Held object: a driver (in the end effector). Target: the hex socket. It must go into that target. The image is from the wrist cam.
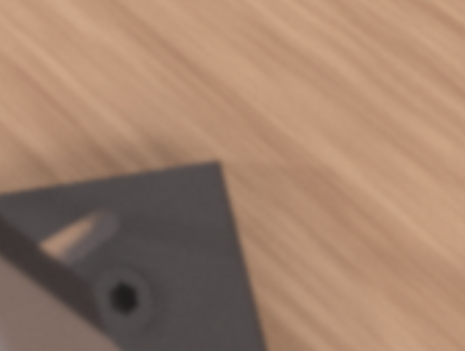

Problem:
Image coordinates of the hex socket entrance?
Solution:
[123, 298]
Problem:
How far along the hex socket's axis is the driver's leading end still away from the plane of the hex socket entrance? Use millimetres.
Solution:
Unclear from nearly end-on: about 0 to 10 mm. A side view would help.
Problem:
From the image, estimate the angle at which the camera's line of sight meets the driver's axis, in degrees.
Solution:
19°
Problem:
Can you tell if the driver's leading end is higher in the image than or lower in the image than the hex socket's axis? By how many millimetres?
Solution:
higher, 8.7 mm
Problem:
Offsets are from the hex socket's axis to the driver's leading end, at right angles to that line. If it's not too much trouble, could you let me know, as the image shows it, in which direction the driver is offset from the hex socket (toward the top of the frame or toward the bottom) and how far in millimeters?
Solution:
Toward the top of the frame, 8.7 mm
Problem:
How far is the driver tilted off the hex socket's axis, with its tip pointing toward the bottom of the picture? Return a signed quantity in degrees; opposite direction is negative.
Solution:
-7
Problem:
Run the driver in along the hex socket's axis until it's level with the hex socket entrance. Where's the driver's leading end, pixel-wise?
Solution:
[107, 221]
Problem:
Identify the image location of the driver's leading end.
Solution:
[107, 221]
